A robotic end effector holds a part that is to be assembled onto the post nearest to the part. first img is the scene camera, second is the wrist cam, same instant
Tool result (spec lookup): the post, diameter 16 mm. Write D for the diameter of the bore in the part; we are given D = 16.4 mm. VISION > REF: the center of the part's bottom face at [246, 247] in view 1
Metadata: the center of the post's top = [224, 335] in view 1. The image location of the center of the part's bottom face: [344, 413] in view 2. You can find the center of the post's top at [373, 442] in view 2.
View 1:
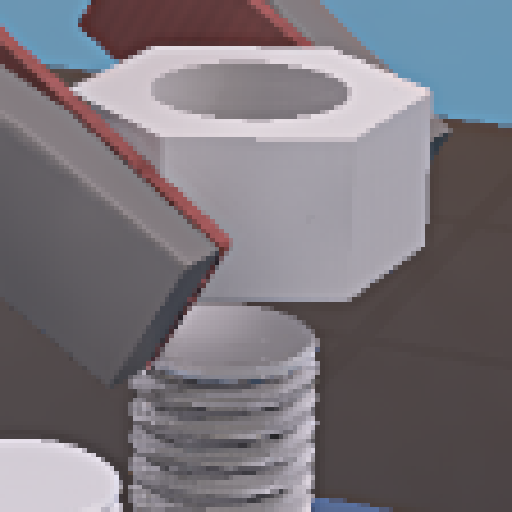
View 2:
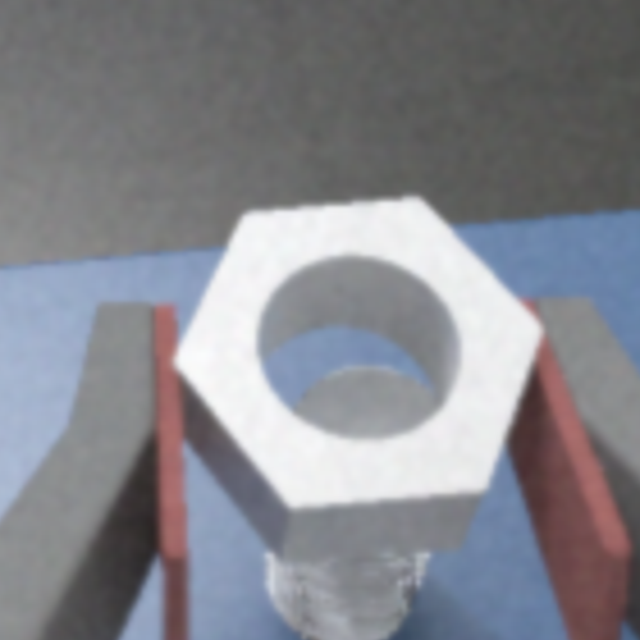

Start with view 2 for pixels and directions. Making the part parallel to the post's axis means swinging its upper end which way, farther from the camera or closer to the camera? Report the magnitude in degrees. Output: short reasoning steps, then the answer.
Leading end at [344, 413]
10 mm back along its center line: [354, 363]
If it were straight, that would be at [354, 363]
The difference has a component of 0.0 px closer to the camera
At about 11.12 px/mm, that's 0.0 / 11.12 = 0.0 mm
Its upper end leans asin(0.0 / 10) = 0° that way
So: 0°

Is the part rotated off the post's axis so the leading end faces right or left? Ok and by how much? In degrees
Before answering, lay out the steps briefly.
Leading end at [344, 413]
10 mm back along its center line: [354, 363]
If it were straight, that would be at [354, 363]
The difference has a component of 0.0 px right
At about 12.5 px/mm, that's 0.0 / 12.5 = 0.0 mm
Its upper end leans asin(0.0 / 10) = 0° that way
So: 0°

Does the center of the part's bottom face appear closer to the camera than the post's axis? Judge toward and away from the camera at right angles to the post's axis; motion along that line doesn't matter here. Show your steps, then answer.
View 2: leading end at [344, 413], post at [373, 442]
View 1: leading end at [246, 247], post at [224, 335]
Let g be the gap along the axis, d the offset away from view 2's camera, and s the offset to the right in view 2
s ≈ -3.0 mm
In view 2 it looks 1.7 mm out along the axis: 0.4 g + 0.92 d + 0.02 s = 1.7
In view 1 it looks 7.3 mm out along the axis: 0.93 g - 0.28 d - 0.24 s = 7.3
Solving: g = 6.8 mm, d = -1.0 mm
So: yes

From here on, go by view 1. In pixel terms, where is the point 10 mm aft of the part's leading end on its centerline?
[248, 132]

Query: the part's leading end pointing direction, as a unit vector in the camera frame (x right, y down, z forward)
[0.00, 0.95, 0.31]

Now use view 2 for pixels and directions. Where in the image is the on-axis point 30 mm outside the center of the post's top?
[412, 288]

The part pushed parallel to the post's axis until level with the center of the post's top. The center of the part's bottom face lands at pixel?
[338, 443]

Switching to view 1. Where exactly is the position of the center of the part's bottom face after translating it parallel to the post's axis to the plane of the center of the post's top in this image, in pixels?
[244, 323]

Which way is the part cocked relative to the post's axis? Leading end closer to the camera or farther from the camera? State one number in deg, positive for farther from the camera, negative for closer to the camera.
0
